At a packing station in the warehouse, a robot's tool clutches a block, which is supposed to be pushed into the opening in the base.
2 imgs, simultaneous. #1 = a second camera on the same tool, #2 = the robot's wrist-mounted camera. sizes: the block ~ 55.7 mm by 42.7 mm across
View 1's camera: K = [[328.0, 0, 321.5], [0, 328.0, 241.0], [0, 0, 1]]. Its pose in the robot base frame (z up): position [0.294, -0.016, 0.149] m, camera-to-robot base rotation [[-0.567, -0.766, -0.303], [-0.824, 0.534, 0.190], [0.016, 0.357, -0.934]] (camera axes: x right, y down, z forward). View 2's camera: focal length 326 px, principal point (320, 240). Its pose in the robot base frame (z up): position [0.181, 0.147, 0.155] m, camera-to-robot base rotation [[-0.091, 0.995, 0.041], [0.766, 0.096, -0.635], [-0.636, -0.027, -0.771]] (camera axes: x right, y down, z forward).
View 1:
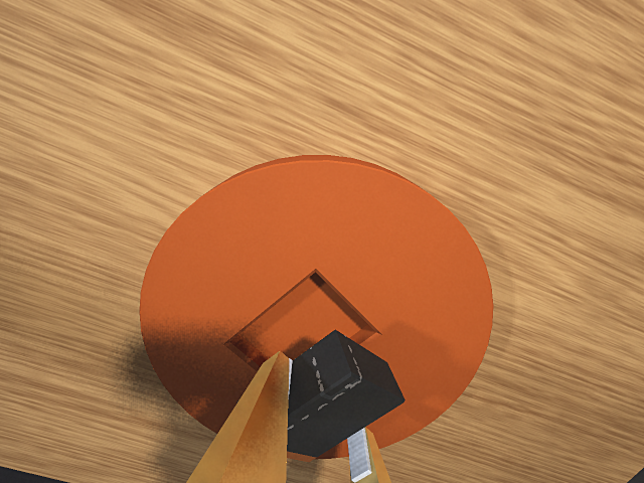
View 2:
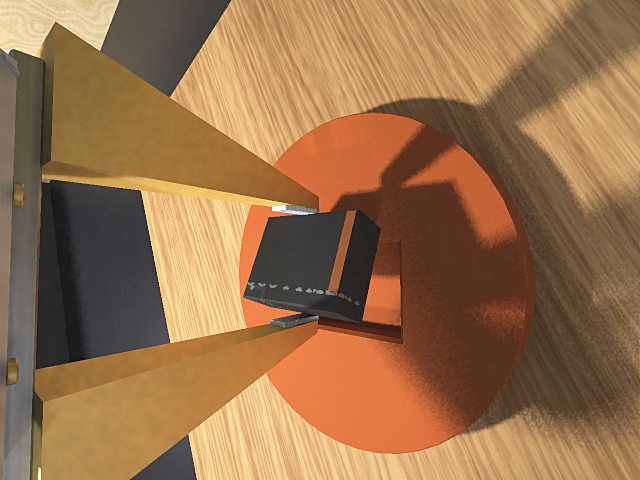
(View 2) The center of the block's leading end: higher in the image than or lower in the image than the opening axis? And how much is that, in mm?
9.0 mm higher

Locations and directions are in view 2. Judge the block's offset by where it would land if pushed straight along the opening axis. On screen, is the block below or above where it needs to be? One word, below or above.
above

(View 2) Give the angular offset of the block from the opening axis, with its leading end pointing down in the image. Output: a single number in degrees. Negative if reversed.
+21

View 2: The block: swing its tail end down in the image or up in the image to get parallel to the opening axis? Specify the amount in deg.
21° down
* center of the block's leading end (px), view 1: (315, 379)
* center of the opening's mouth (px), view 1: (302, 339)
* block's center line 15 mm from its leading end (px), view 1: (323, 411)
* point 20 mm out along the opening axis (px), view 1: (301, 368)
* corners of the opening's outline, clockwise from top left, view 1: (228, 344), (315, 273), (377, 334), (291, 395)
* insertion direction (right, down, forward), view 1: [-0.02, -0.36, 0.93]
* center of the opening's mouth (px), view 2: (346, 286)
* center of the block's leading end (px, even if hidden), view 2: (322, 271)
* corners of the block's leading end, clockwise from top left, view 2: (294, 234), (379, 231), (361, 321), (273, 306)
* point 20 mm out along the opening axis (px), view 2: (323, 290)
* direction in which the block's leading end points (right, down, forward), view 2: [0.59, 0.39, 0.70]
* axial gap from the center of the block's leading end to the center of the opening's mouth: 19.9 mm
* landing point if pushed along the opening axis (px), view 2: (346, 269)
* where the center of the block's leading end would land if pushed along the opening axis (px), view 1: (315, 350)

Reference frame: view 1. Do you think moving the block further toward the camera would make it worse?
No
